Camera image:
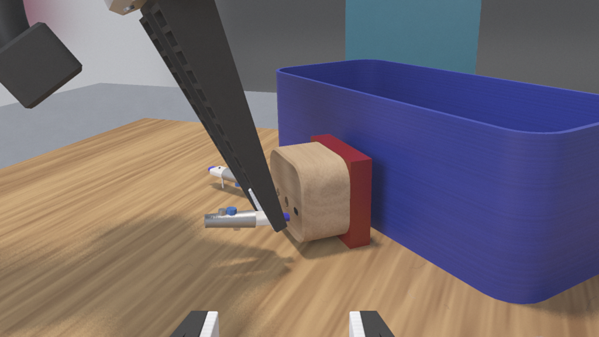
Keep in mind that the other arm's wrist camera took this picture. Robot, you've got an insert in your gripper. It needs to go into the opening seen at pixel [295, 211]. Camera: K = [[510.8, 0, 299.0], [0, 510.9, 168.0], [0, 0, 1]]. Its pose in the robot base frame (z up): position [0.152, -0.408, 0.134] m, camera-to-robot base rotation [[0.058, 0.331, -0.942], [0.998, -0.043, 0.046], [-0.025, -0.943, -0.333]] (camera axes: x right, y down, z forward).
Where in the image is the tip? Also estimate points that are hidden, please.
(288, 216)
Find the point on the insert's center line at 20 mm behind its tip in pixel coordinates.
(249, 218)
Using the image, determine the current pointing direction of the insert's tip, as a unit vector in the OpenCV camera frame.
[0.96, -0.02, 0.27]
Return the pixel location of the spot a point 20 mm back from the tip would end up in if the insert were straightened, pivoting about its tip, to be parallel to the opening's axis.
(250, 224)
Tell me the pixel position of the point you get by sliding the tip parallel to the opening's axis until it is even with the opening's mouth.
(300, 214)
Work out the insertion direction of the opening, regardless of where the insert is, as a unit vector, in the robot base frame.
[-0.31, 0.95, 0.00]
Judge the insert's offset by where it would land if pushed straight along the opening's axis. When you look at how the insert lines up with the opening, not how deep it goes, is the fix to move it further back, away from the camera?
Yes
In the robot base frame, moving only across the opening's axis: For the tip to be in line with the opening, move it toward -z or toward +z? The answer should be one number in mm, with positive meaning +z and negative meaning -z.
-0.5
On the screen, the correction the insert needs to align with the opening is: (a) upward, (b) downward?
(a) upward
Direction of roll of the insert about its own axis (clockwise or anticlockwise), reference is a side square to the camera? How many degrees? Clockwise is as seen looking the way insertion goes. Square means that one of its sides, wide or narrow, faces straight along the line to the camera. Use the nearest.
Hard to tell from this view: probably between 32° clockwise and 6° anticlockwise. I'd look again from closer, or from another side.
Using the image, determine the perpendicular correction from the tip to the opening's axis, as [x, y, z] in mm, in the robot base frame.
[-5.7, -1.9, -0.5]
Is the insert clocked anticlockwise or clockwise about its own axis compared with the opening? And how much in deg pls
Can't tell exactly from this view: somewhere between 11° clockwise and 28° anticlockwise. A closer look or another angle would help.
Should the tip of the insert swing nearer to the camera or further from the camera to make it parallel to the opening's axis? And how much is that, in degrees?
3° further
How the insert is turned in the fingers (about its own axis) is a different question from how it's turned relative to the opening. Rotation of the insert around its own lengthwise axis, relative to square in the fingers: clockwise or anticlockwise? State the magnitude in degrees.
Unclear from this view: somewhere between 19° clockwise and 19° anticlockwise. A closer look or another angle would help.
